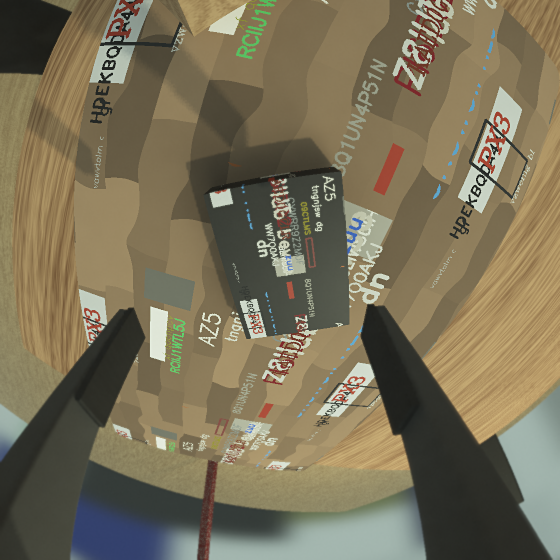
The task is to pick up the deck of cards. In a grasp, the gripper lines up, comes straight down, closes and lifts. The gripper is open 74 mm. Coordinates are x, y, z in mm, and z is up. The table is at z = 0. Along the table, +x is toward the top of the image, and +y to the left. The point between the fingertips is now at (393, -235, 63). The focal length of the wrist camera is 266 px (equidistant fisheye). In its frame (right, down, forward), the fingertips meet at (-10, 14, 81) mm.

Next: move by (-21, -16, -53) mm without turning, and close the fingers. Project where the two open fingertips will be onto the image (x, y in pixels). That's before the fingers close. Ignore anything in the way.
(218, 290) and (357, 287)

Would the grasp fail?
No

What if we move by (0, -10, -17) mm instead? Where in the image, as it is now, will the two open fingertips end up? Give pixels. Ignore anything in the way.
(180, 294) and (375, 290)

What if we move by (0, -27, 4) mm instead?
(214, 333) and (438, 322)

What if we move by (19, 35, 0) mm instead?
(49, 275) and (247, 267)

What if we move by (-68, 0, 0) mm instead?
(186, 423) and (333, 423)

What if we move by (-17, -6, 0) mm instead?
(169, 358) and (369, 356)

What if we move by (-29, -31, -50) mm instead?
(247, 304) and (382, 300)

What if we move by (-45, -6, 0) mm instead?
(186, 400) and (354, 398)
